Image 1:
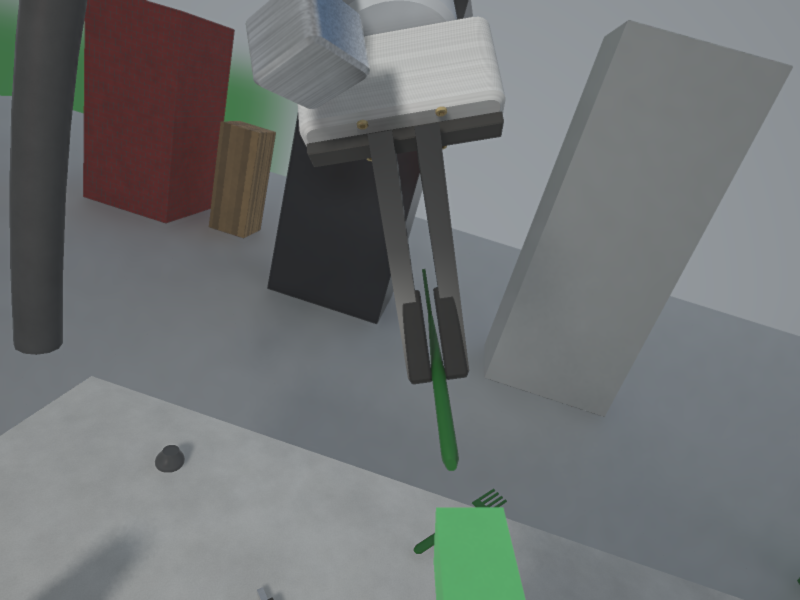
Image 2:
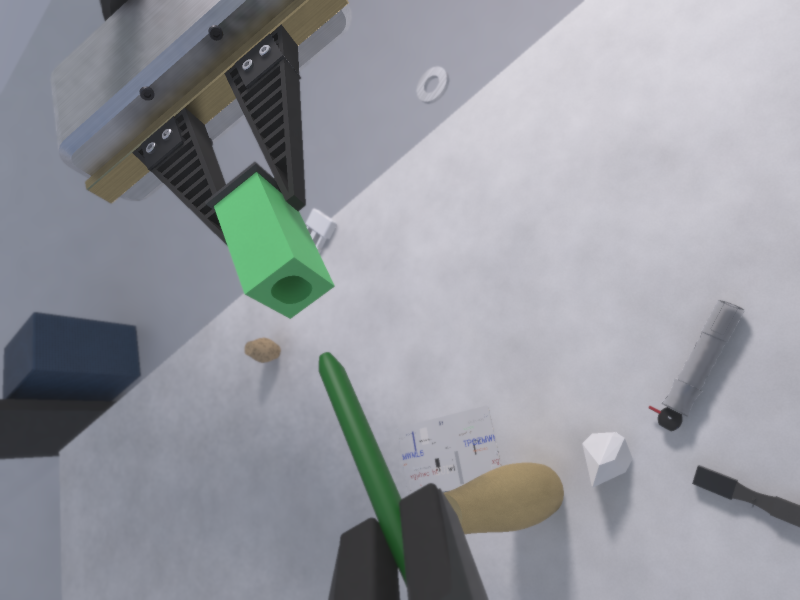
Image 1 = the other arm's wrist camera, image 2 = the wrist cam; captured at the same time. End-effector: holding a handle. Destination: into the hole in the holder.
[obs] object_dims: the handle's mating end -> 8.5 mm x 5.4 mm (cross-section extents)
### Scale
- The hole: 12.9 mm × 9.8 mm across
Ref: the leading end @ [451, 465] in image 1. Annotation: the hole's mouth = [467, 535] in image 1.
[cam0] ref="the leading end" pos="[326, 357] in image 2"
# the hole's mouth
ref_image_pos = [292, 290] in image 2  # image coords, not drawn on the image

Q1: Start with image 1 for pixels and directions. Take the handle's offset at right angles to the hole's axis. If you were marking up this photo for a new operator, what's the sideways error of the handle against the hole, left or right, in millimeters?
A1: Left, 1.7 mm
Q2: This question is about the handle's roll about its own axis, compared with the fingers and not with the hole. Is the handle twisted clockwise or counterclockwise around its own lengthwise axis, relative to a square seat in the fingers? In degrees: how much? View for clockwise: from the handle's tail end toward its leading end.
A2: 0°
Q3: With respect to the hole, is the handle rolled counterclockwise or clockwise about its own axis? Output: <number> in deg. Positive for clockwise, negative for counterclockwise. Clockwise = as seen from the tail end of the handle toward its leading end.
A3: 9
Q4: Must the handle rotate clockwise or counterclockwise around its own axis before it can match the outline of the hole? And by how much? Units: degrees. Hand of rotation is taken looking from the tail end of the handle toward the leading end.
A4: Counterclockwise, 9°
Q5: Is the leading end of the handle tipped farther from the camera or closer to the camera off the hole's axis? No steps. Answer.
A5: Farther
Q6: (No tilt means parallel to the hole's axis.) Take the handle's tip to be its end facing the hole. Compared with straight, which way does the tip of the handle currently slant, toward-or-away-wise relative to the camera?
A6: Away from the camera
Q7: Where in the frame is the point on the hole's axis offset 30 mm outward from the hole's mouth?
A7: [455, 453]
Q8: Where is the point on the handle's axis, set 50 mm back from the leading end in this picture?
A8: [437, 369]
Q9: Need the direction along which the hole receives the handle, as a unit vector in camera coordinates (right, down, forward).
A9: [0.00, 0.42, -0.91]
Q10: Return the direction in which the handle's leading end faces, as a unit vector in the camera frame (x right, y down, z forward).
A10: [0.01, 0.46, -0.89]
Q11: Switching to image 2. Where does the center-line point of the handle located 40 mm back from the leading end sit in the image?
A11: [389, 508]
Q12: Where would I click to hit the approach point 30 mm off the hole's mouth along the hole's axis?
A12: [329, 379]
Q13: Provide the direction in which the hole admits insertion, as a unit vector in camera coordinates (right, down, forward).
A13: [-0.42, -0.74, 0.52]
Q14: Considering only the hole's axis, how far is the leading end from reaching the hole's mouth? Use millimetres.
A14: 24.6 mm
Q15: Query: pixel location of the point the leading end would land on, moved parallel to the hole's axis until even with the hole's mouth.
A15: [296, 286]
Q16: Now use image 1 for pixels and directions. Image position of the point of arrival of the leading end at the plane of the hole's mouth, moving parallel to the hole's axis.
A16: [460, 534]
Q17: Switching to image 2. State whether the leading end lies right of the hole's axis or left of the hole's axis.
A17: Right
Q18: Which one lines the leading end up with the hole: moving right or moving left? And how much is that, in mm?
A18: Left, 1.5 mm
